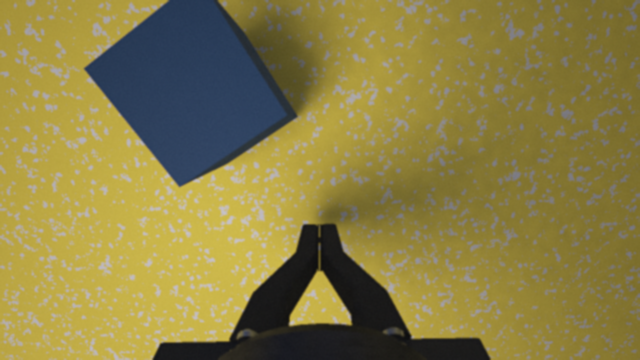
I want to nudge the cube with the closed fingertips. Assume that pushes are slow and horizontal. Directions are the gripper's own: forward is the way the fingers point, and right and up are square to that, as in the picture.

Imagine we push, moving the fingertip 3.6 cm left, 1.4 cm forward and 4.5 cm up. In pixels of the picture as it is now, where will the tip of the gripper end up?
[231, 132]

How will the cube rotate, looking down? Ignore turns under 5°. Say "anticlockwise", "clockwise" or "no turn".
clockwise

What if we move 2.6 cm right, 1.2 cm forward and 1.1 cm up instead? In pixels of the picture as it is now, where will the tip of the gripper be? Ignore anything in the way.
[373, 200]

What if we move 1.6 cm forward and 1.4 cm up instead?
[318, 189]
